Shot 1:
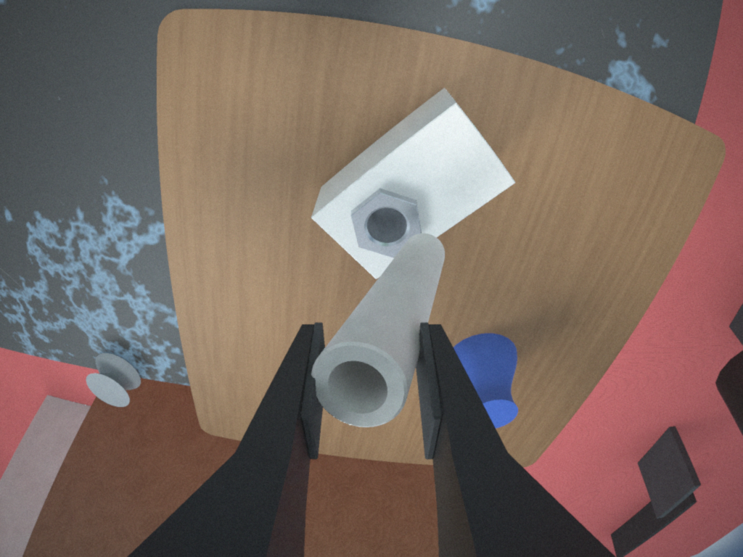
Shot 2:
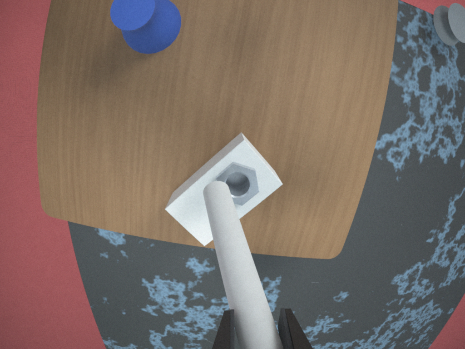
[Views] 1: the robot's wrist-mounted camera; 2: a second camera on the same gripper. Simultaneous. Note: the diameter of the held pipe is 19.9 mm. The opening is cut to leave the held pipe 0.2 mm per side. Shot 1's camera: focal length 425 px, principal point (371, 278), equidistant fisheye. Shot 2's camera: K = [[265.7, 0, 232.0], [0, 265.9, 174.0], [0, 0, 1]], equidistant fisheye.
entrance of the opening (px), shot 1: (387, 227)
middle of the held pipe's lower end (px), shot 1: (423, 254)
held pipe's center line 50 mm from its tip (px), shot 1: (409, 284)
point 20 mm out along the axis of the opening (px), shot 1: (387, 247)
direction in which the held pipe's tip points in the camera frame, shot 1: [0.22, -0.27, 0.94]
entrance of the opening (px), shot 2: (237, 185)
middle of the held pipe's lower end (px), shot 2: (216, 191)
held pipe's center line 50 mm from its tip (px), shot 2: (230, 243)
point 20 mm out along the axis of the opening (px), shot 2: (238, 194)
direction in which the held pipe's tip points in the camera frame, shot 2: [-0.22, -0.59, 0.78]
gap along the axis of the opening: 21 mm
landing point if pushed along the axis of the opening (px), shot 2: (216, 182)
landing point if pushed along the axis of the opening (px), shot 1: (420, 232)
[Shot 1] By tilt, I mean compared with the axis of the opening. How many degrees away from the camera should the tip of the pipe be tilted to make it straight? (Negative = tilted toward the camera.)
-21°
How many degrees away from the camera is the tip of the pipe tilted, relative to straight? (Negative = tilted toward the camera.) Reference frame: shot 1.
21°
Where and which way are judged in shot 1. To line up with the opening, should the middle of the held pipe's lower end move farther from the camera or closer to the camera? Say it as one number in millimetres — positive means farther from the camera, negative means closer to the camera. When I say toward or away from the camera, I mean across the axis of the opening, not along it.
-5
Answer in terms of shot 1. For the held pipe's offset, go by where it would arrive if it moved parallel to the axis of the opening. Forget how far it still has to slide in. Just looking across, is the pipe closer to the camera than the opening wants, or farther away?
farther away
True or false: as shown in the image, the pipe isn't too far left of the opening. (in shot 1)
True
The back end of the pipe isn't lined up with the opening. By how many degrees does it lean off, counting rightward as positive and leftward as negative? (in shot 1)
-9°
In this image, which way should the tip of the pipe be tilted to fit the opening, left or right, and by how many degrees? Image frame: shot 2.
Right, 11 degrees
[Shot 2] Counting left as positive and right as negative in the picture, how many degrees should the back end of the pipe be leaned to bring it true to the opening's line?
11°
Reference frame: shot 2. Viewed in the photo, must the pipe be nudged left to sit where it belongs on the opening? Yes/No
No
